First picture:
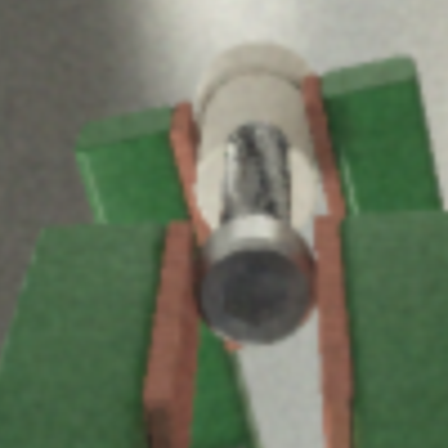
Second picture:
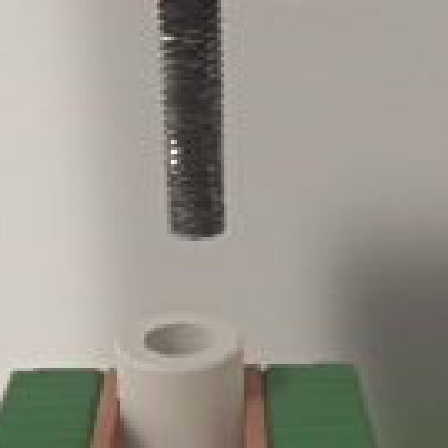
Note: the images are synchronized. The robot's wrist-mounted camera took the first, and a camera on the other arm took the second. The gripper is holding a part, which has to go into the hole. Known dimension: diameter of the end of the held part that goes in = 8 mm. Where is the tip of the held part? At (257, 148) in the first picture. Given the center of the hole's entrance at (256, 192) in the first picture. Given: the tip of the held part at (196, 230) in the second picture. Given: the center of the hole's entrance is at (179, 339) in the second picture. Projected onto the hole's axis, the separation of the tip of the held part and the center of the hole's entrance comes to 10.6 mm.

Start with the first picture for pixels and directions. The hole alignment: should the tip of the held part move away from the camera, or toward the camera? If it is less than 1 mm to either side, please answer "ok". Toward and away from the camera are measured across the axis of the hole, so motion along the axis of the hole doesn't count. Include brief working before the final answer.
The first picture: tip at (257, 148), hole at (256, 192)
The second picture: tip at (196, 230), hole at (179, 339)
Let g be the gap along the axis, d the offset away from the first picture's camera, and s the offset to the right in the first picture
s ≈ -0.1 mm
In the first picture it looks -5.4 mm out along the axis: 0.41 g + 0.91 d = -5.4
In the second picture it looks 14.0 mm out along the axis: 0.89 g - 0.43 d - 0.13 s = 14.0
Solving: g = 10.6 mm, d = -10.7 mm
Answer: away
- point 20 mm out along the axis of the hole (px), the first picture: (255, 261)
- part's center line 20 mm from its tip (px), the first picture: (256, 218)
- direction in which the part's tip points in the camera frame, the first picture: [-0.03, -0.43, 0.90]
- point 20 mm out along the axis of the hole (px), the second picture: (172, 188)
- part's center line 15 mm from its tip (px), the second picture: (193, 117)
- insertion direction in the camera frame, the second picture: [0.02, 0.88, 0.47]
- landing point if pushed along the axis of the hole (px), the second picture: (199, 303)
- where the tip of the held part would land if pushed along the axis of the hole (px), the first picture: (257, 117)
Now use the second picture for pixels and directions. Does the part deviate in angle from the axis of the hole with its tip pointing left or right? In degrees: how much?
0 deg
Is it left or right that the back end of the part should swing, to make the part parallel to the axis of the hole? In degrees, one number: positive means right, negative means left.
0
